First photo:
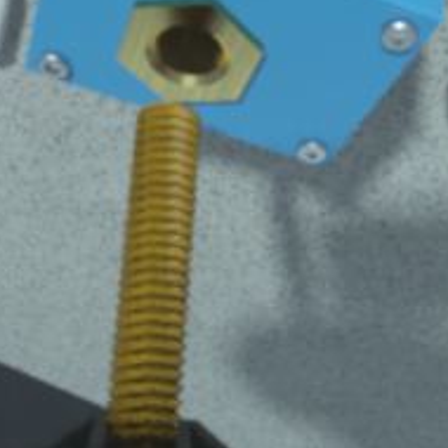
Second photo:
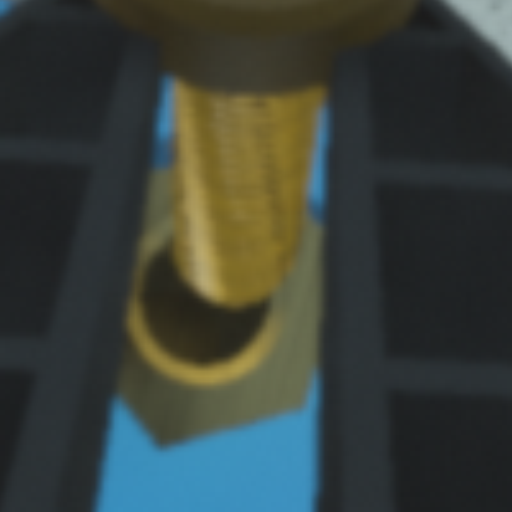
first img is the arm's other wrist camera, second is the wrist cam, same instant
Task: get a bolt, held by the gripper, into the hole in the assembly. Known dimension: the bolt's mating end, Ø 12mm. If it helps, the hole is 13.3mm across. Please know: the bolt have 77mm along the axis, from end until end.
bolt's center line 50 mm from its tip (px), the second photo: (252, 25)

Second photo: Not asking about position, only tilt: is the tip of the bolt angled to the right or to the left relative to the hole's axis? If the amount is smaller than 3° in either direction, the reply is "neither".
right

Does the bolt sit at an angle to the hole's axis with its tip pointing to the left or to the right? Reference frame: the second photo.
right
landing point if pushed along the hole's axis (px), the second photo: (221, 262)
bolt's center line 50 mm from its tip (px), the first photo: (145, 393)

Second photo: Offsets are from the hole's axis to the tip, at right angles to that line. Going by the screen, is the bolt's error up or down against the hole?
The error is up on the screen.

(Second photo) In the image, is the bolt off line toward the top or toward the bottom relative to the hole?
Toward the top
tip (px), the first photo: (168, 117)
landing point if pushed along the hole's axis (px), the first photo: (181, 65)

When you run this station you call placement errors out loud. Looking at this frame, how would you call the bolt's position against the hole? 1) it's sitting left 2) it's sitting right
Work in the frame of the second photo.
2
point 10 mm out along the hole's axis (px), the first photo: (178, 97)
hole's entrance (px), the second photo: (208, 291)
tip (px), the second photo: (237, 239)
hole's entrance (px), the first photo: (187, 56)

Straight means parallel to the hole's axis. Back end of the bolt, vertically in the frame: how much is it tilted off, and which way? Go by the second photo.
7°, up

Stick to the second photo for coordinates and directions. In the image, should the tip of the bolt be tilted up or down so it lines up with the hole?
up
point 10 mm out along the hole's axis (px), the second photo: (219, 275)
